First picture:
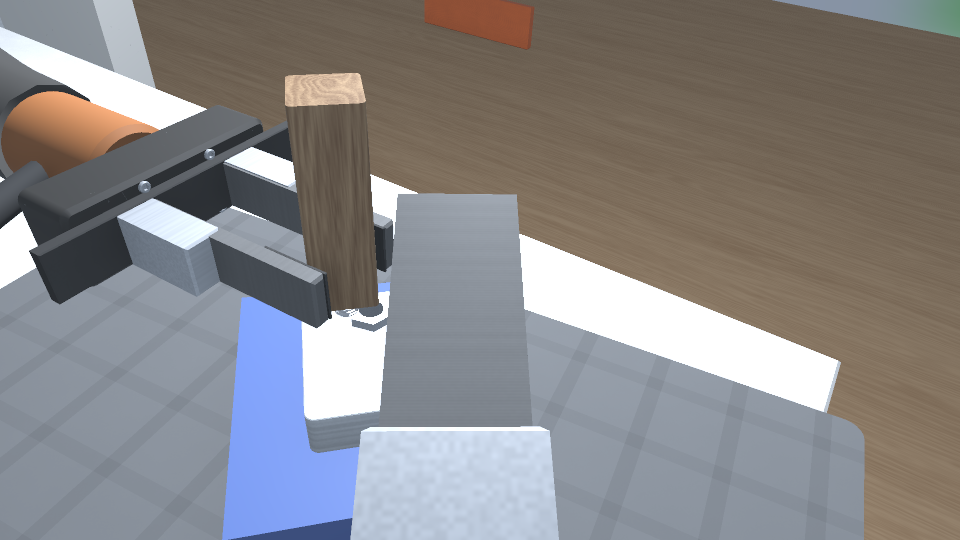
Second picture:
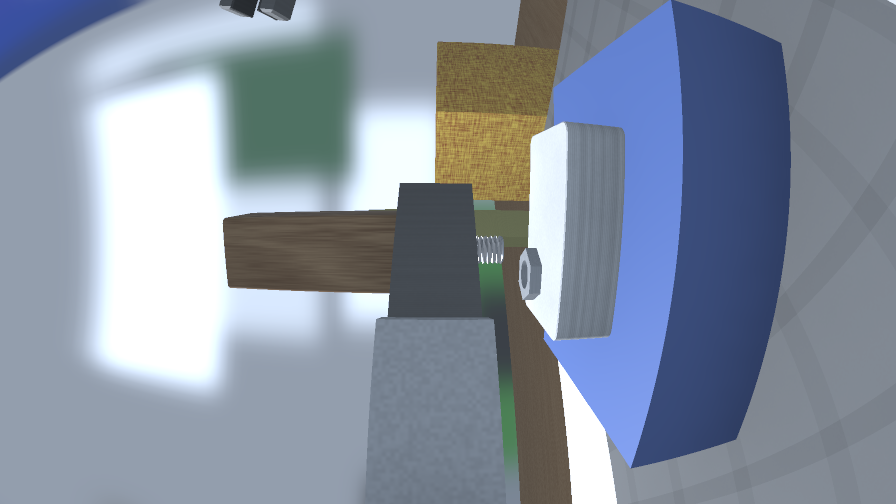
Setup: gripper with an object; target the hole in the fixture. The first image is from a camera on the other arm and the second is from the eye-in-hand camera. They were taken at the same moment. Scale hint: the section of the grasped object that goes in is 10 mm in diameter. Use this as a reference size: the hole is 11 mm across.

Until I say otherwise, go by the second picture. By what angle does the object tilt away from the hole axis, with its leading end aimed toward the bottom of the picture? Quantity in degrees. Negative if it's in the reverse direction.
0
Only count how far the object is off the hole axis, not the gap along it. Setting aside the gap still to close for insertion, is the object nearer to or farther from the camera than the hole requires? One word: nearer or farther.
nearer
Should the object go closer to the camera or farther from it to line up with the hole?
Farther
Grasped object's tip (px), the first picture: (346, 309)
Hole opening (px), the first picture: (371, 308)
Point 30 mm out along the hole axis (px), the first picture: (367, 254)
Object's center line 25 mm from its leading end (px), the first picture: (341, 261)
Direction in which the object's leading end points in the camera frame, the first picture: [-0.05, 0.79, 0.62]
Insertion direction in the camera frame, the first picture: [-0.05, 0.79, 0.62]
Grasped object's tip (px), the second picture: (501, 249)
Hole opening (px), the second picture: (524, 274)
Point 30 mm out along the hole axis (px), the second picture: (445, 274)
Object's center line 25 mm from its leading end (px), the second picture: (429, 249)
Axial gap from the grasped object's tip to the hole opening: 11 mm
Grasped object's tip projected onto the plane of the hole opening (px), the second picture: (532, 250)
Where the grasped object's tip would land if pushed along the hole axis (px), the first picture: (348, 329)
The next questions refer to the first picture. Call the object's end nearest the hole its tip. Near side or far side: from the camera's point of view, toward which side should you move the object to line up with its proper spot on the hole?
Far side
